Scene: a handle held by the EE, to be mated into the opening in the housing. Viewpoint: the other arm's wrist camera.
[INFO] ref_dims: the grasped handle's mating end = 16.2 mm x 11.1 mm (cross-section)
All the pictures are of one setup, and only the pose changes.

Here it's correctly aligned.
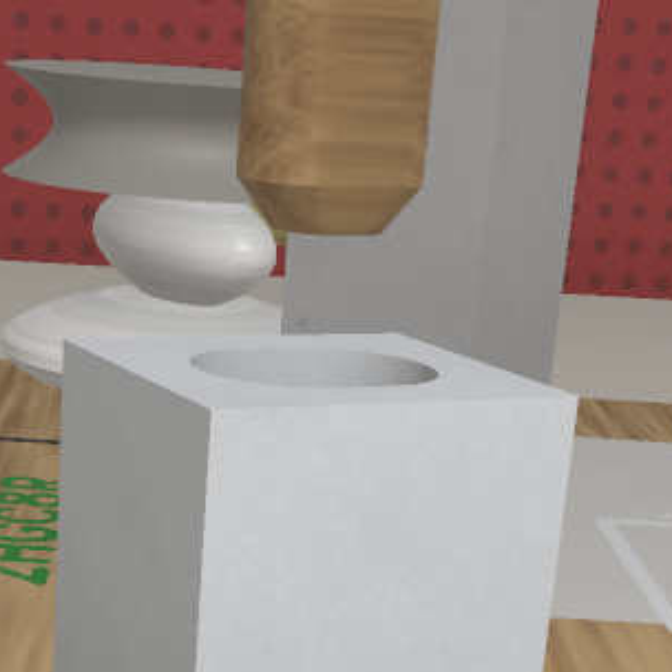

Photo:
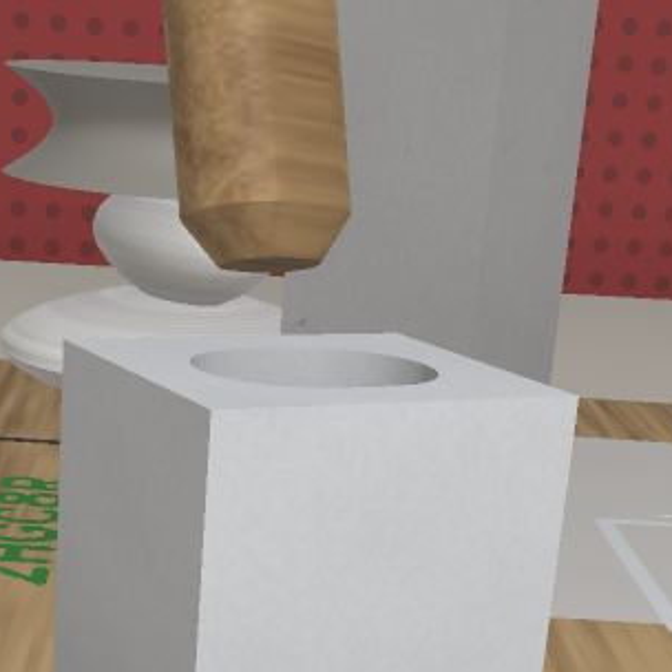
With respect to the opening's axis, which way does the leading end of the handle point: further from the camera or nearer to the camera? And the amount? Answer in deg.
Nearer, 16°

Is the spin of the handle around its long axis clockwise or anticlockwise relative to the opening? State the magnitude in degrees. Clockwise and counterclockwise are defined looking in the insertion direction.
Anticlockwise, 20°

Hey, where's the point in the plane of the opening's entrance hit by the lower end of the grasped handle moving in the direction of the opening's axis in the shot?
(263, 361)

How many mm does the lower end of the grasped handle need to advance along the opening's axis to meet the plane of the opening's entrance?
8.1 mm

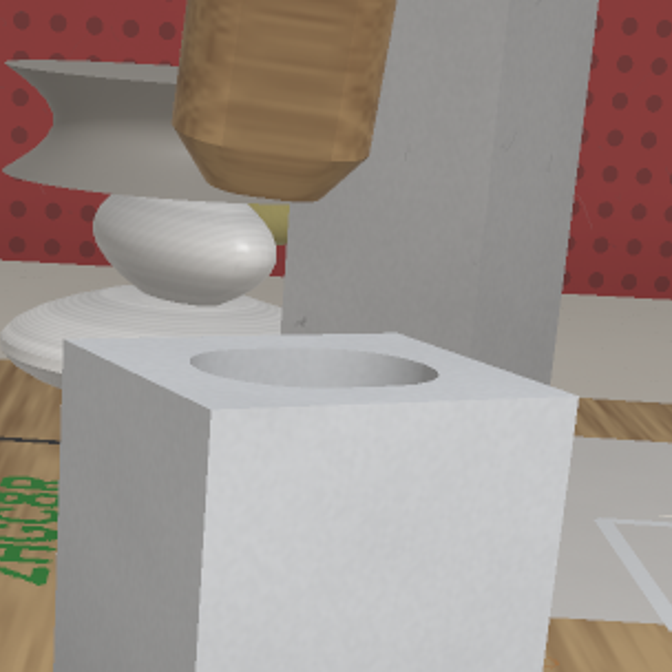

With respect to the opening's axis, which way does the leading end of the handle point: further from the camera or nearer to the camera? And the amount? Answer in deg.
Further, 9°

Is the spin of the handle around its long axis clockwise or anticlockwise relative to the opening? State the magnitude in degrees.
Clockwise, 22°

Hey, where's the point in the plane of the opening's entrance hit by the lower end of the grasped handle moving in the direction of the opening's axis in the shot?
(251, 368)

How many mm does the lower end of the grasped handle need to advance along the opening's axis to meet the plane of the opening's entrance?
14.7 mm

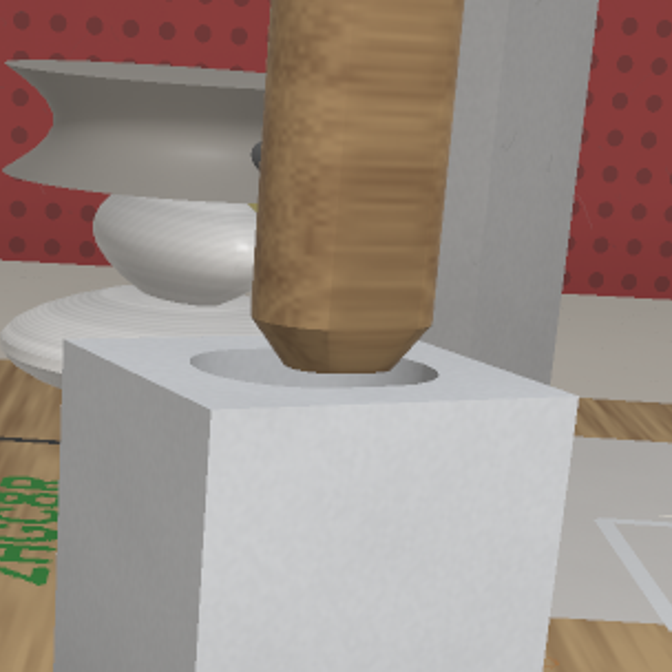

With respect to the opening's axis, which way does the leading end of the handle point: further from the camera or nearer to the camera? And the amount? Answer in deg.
0°

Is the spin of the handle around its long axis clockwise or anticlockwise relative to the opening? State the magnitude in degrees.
0°

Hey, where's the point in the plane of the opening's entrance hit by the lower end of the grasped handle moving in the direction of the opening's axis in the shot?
(337, 368)

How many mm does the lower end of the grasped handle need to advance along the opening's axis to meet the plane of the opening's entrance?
0.2 mm

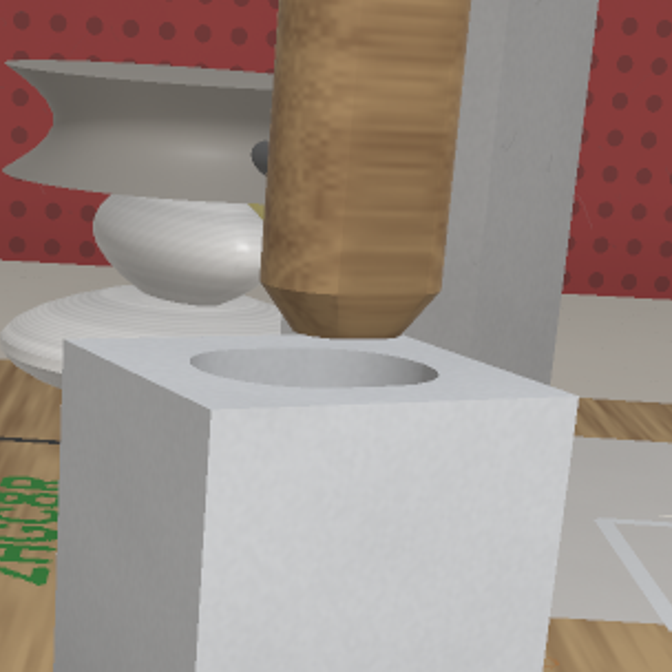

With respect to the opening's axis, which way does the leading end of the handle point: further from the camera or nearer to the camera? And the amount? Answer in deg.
0°

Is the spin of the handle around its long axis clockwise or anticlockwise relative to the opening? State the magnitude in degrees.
0°

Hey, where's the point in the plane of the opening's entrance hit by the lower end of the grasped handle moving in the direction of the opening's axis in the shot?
(343, 365)

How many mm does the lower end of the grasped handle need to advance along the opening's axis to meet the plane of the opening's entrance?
2.9 mm

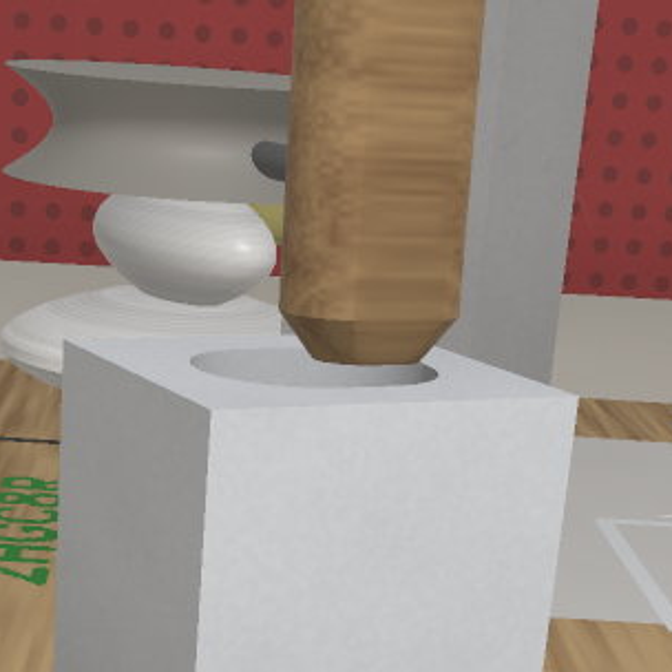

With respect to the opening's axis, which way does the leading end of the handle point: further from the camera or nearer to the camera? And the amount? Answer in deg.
Nearer, 2°

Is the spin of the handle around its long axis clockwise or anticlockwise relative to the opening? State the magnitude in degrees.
Clockwise, 2°

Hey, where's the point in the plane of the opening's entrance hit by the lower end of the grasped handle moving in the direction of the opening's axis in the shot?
(365, 365)

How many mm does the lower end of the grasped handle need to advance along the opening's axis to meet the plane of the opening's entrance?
0.5 mm
